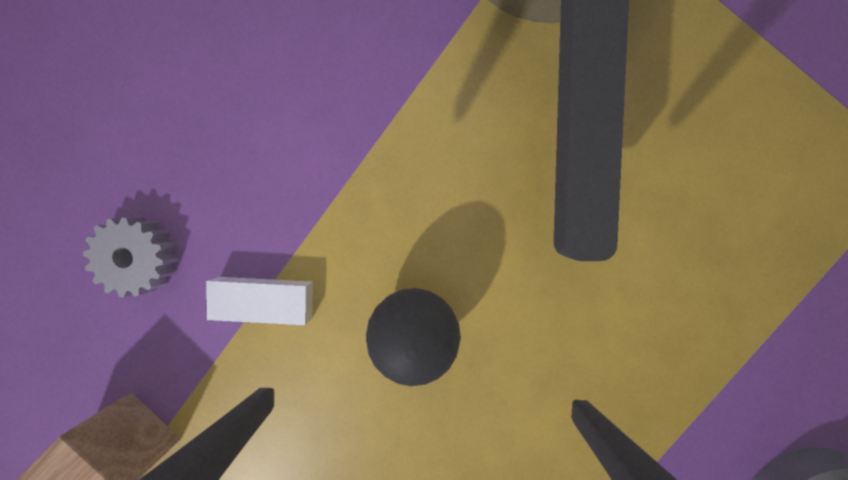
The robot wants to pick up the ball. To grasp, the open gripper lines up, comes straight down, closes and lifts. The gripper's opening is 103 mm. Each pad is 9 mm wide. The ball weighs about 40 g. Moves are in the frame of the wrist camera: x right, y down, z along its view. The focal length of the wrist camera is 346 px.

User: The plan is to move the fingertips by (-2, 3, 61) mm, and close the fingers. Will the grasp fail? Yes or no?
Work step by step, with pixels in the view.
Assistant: Open fingertips: (320, 350) and (517, 357)
Their height above the table: 30 mm
Way in: clear.
The fingers overlap it by 20 mm from their tips.
Width at the pads: 47 mm
Once gripped, the pads press on it about 15° from head-on.
Weight: about 40 g
Center of mass: (413, 335), 8 mm horizontally from the middle of where it's gripped
The pads can hold that.
Answer: No

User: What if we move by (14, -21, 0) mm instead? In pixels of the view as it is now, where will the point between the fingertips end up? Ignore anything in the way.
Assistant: (464, 343)

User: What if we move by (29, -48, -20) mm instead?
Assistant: (523, 270)
